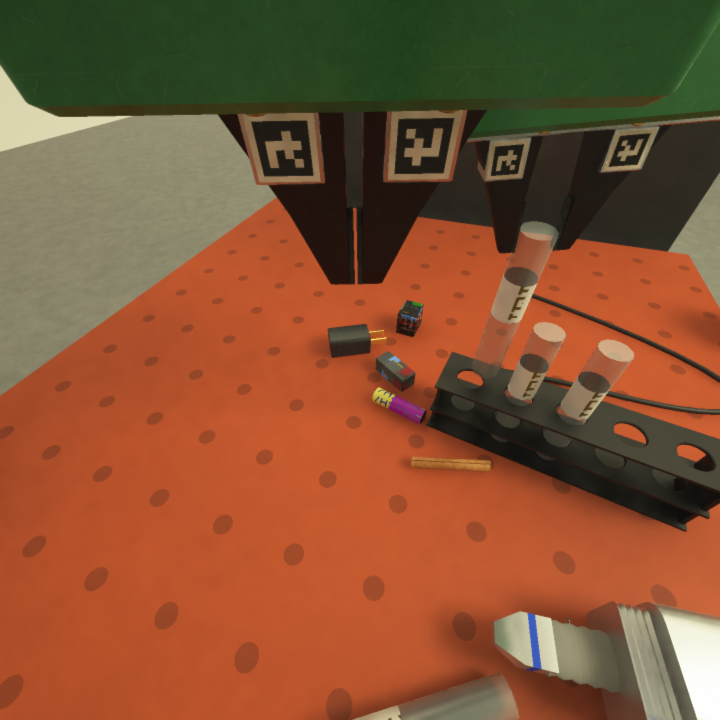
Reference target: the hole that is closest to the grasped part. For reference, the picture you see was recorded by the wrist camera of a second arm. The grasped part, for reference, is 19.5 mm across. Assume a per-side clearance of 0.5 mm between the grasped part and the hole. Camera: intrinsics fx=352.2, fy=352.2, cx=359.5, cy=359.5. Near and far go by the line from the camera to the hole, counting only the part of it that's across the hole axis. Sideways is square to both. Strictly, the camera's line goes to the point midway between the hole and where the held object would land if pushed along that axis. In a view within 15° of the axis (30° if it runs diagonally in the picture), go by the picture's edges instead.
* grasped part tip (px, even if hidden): [484, 369]
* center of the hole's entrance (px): [470, 378]
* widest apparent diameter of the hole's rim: 27 px
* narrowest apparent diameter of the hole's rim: 18 px
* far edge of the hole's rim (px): [473, 369]
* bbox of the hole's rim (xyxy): [457, 369, 483, 387]
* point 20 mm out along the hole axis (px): [475, 360]
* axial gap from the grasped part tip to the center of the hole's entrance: 12.4 mm
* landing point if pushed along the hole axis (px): [480, 380]
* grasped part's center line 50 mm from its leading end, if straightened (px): [502, 318]

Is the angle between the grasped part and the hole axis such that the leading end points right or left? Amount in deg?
left, 1°

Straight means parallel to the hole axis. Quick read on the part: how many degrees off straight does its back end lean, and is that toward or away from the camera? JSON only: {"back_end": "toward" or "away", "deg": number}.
{"back_end": "toward", "deg": 4}

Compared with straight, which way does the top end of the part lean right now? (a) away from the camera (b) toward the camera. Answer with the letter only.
b
